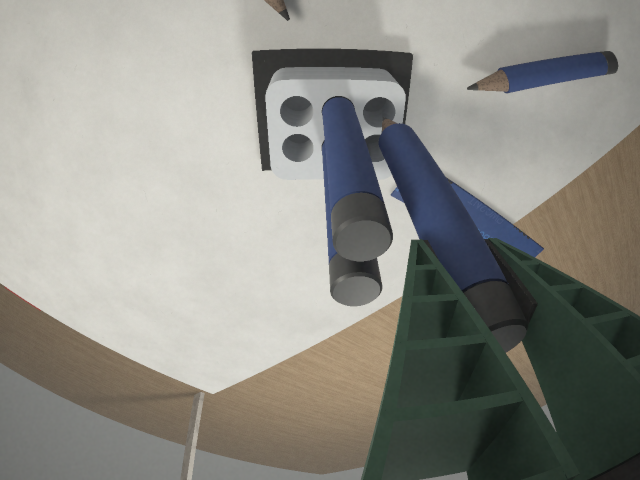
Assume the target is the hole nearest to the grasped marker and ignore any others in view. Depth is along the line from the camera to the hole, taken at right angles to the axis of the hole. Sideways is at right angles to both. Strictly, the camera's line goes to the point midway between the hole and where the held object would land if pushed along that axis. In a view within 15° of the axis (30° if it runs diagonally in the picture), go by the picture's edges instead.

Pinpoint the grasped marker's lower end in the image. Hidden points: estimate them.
(384, 118)
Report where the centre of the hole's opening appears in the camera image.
(379, 112)
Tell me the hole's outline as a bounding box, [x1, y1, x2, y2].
[363, 97, 395, 127]
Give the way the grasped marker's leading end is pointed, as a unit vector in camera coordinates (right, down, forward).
[-0.04, -0.66, 0.75]
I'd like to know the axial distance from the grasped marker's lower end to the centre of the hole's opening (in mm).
12.3
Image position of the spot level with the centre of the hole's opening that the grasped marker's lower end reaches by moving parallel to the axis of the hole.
(380, 111)
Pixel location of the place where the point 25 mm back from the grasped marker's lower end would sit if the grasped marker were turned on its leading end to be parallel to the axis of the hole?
(393, 137)
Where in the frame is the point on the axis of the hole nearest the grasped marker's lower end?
(383, 120)
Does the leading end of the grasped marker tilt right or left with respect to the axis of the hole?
left
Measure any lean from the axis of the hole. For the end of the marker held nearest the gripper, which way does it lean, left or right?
right
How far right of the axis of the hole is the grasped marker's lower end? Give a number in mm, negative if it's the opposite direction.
0.8
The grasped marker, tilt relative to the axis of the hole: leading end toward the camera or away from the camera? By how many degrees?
1 degree toward
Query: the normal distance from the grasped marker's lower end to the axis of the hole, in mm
1.0
